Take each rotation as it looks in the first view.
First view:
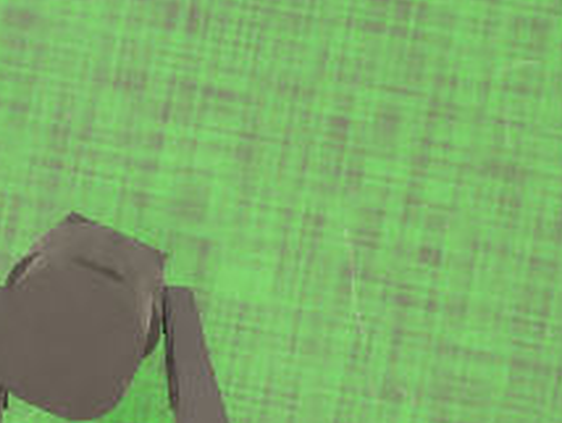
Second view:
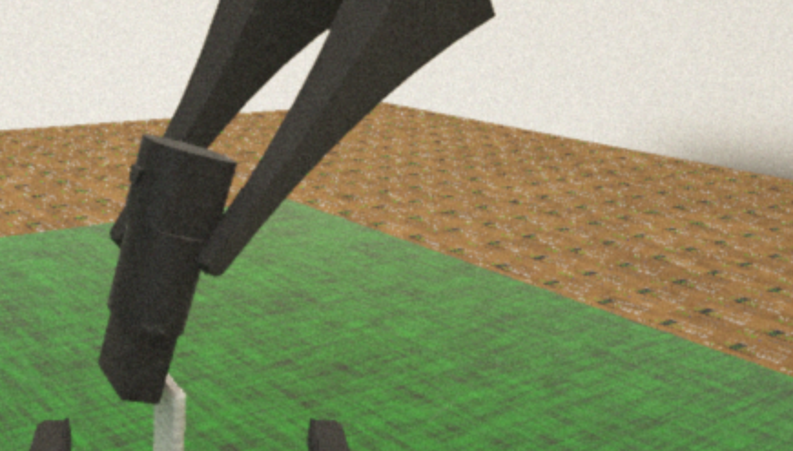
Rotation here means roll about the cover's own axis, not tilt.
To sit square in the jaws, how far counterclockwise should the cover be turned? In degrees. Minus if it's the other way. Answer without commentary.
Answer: +23.2
